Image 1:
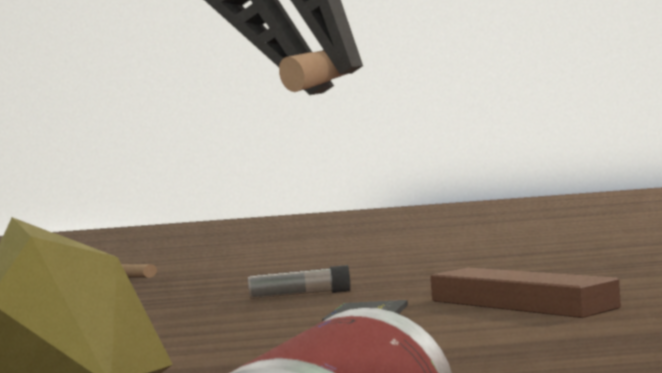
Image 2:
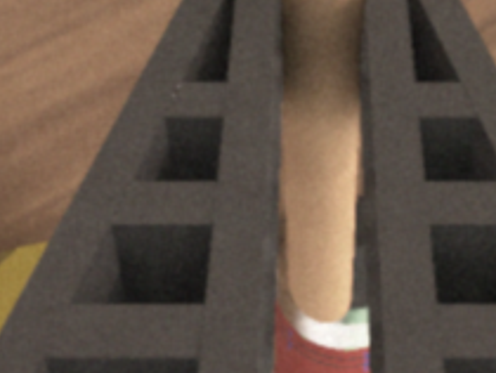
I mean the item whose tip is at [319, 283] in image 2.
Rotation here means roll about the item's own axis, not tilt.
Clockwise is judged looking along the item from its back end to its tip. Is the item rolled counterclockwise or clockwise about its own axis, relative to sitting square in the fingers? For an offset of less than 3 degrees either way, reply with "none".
Counterclockwise
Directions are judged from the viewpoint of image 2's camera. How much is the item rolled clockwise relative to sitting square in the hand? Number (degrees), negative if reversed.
-18.5
